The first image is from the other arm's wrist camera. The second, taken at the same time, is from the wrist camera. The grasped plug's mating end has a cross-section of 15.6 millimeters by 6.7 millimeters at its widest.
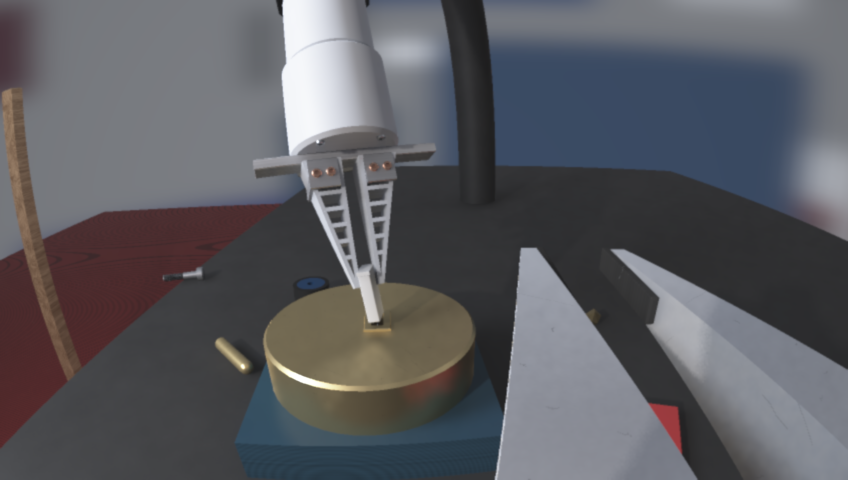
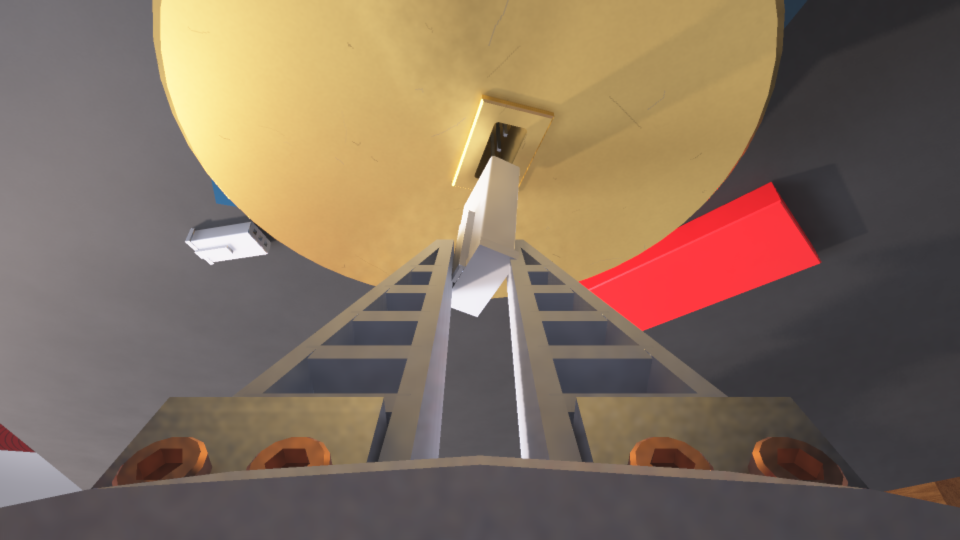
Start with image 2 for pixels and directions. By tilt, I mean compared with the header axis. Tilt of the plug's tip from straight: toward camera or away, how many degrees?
Away, 10°

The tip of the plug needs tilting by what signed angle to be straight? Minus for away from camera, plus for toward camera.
+10°

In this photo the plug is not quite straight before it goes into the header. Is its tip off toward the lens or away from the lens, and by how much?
Away from the lens, 10°

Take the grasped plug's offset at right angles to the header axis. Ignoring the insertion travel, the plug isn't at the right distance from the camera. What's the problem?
It's too far from the camera.

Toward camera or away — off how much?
5.5 mm away from the camera.

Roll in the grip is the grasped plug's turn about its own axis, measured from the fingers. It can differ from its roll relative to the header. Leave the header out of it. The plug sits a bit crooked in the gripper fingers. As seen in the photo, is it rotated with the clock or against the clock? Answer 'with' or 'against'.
with

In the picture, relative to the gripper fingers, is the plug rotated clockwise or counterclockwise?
It's rotated clockwise.

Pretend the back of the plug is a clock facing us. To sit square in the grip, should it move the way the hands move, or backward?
It should move backward, 24°.

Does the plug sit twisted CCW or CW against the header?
It sits twisted 7° CW.

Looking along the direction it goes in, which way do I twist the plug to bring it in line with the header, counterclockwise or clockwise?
Twist it 7° counterclockwise.

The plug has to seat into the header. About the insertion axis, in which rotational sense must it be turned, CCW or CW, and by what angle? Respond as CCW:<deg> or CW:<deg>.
CCW:7

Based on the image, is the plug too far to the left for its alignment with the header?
Yes

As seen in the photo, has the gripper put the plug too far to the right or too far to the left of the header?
It has put it too far to the left.

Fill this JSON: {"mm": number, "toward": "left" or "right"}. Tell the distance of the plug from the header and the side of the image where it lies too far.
{"mm": 2.3, "toward": "left"}

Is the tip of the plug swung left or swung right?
It's swung right.

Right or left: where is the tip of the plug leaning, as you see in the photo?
right

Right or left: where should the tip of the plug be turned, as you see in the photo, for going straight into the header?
left
